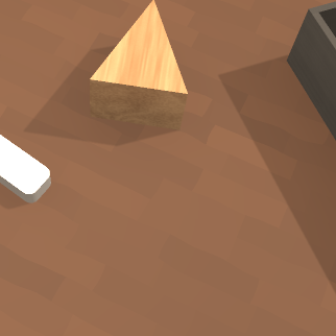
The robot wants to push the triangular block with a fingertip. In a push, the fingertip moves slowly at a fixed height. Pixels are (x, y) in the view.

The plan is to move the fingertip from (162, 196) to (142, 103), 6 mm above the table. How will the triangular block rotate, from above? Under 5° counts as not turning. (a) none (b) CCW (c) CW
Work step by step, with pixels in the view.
In the view, it goes mostly up.
The center of mass is at (141, 75). Projected to the push's height, it's at (140, 87).
The push's line passes through the center of mass.
Pushing up, through the center of mass, slides it with almost no turn.
Answer: a
